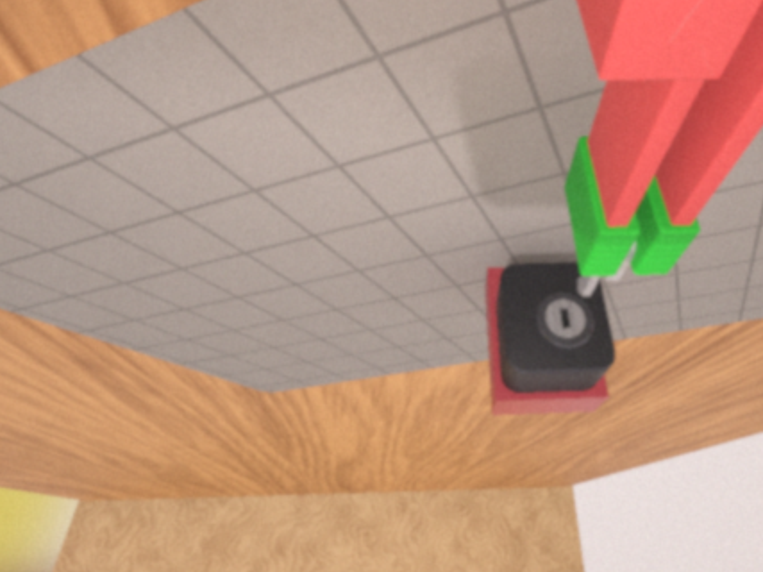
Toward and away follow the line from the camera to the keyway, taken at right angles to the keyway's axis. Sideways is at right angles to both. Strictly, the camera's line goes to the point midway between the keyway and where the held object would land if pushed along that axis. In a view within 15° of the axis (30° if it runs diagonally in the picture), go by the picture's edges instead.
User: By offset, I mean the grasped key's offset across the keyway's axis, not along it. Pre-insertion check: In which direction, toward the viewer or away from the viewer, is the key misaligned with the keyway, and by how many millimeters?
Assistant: Away from the viewer, 2 mm
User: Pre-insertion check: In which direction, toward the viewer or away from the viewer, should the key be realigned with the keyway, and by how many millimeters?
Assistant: Toward the viewer, 2 mm
